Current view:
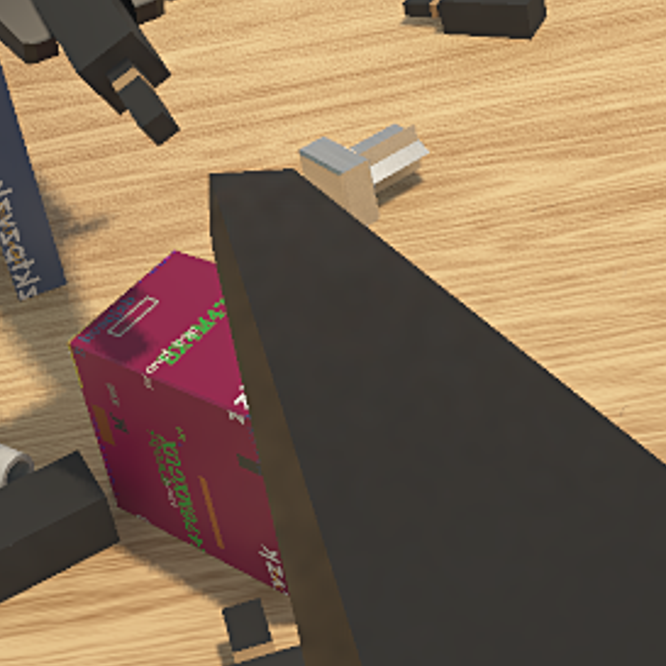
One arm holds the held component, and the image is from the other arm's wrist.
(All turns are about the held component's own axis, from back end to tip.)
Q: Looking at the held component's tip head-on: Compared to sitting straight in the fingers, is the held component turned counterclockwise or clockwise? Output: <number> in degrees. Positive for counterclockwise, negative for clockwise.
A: 25.1
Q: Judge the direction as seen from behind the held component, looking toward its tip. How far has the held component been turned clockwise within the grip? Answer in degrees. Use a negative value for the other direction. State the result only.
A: 25.1
